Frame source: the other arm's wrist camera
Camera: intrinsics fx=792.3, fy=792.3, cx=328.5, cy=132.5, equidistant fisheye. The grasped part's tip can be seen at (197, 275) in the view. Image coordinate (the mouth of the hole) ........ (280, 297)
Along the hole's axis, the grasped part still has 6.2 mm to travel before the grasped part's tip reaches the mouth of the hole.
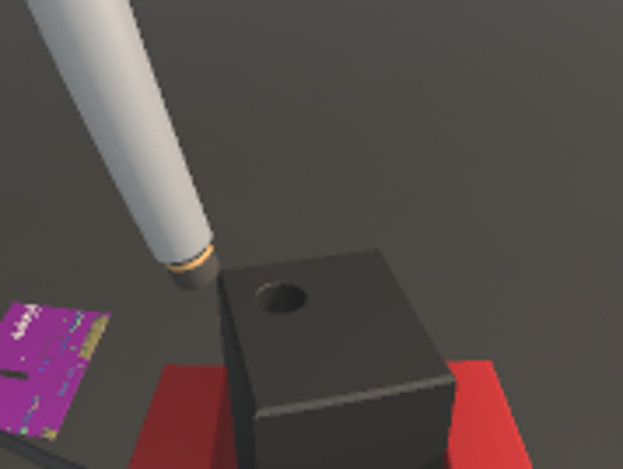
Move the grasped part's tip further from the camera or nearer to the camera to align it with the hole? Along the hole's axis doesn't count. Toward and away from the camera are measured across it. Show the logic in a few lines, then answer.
Leading end at (197, 275), hole at (280, 297)
Gap along the axis ≈ 6.2 mm
Pushed straight in, it lands at (200, 315)
Its miss has a component of 13.1 px nearer to the camera
Scale that way ≈ 4.77 px/mm
Offset = 13.1 / 4.77 = 2.7 mm
Final answer: Further
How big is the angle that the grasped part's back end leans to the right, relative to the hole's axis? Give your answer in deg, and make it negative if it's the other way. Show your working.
Leading end at (197, 275)
30 mm back along its center line: (99, 52)
If it were straight, that would be at (178, 36)
The difference has a component of 80.0 px to the left
At about 9.47 px/mm, that's 80.0 / 9.47 = 8.4 mm
Its back end leans asin(8.4 / 30) = 16° that way, so its leading end points to the right
Final answer: -16
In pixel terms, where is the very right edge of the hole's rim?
(305, 296)
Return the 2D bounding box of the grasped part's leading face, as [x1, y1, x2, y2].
[173, 259, 220, 291]
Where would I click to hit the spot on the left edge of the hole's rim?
(256, 299)
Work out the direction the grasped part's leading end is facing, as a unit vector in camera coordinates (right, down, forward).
[0.27, 0.85, 0.45]
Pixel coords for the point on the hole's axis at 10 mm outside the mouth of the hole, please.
(279, 231)
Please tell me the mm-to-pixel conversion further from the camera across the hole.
4.7
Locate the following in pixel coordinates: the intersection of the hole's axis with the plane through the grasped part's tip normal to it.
(279, 257)
